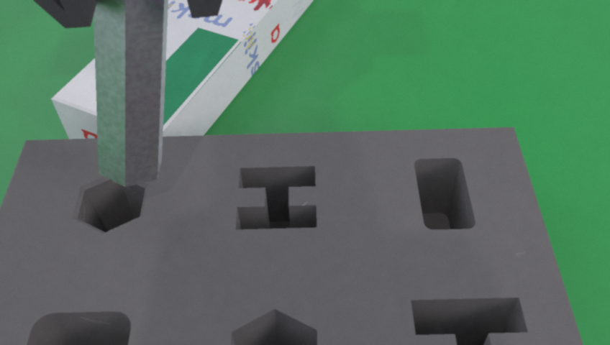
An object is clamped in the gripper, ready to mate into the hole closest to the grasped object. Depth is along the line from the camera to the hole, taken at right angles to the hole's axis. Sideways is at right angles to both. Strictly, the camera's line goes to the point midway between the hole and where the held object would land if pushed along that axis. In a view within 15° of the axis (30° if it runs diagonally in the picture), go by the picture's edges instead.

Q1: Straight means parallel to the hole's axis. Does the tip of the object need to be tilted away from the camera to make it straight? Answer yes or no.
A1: yes

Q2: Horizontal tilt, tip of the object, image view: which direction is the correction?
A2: Right

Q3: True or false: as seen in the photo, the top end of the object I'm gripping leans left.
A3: False

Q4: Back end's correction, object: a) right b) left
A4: b

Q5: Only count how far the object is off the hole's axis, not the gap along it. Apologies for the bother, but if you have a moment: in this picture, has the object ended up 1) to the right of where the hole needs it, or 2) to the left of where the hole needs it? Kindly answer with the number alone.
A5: 1

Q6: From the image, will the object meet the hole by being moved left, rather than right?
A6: Yes

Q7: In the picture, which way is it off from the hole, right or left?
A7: right
